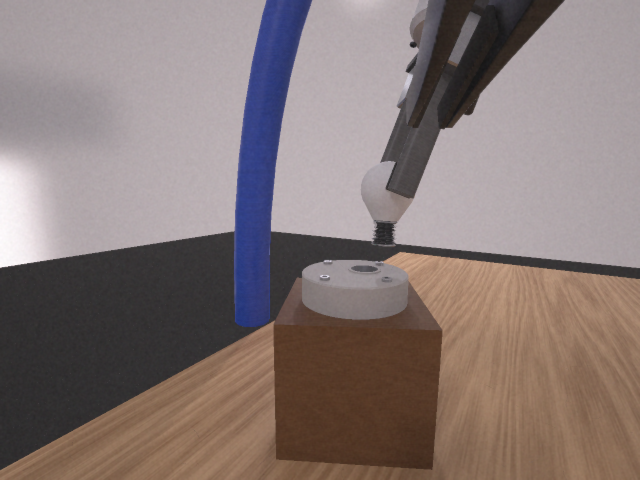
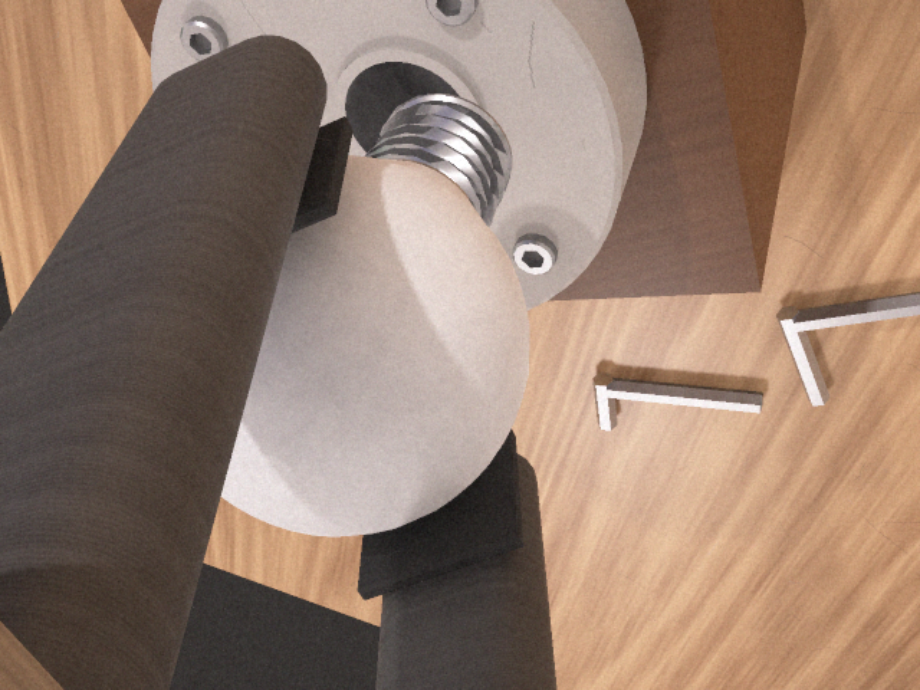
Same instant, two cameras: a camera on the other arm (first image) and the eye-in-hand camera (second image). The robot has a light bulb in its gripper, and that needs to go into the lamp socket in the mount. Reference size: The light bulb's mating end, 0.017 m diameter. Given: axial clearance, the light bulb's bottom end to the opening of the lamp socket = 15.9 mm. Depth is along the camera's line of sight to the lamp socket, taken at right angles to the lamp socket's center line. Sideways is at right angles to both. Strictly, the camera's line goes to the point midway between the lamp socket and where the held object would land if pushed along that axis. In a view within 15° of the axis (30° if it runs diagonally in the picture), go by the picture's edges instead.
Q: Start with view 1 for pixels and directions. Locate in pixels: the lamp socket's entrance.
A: (364, 268)

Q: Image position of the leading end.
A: (383, 245)

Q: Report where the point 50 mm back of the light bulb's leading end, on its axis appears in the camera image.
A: (389, 172)

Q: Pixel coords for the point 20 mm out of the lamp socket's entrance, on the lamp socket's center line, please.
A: (365, 240)

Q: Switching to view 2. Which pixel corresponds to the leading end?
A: (448, 152)

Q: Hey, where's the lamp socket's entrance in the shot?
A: (407, 121)

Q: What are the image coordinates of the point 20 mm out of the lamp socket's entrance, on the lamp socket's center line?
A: (357, 207)

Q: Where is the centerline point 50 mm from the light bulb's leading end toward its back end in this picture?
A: (298, 423)

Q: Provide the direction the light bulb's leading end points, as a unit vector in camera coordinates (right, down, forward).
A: [0.26, -0.61, 0.75]

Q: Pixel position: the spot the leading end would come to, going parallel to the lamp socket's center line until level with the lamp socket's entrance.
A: (484, 85)

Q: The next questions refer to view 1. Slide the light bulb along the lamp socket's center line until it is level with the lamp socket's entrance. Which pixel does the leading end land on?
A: (382, 267)

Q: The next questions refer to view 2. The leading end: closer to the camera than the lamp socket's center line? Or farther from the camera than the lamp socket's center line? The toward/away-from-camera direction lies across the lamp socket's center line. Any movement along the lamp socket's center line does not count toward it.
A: closer

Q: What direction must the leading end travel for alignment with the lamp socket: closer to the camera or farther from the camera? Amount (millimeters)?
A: farther, 12 mm

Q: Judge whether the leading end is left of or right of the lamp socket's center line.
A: right

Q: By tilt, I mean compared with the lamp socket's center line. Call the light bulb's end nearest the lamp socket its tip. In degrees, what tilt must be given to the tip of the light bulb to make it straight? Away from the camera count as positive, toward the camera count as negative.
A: -5.6°
